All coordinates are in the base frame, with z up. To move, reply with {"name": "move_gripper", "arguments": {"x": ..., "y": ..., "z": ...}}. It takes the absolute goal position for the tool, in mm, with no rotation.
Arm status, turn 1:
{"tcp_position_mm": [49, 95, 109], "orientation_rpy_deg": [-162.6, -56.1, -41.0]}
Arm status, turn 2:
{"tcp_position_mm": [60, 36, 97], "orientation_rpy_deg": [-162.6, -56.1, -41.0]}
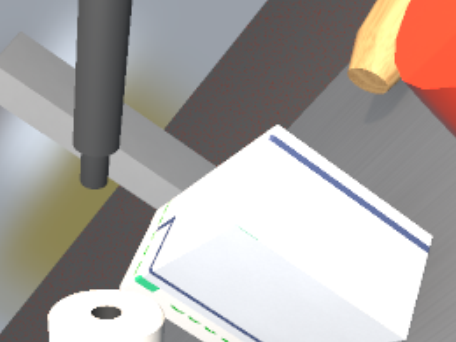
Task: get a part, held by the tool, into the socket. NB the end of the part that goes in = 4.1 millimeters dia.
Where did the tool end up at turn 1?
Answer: [49, 95, 109]
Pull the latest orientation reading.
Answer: [-162.6, -56.1, -41.0]
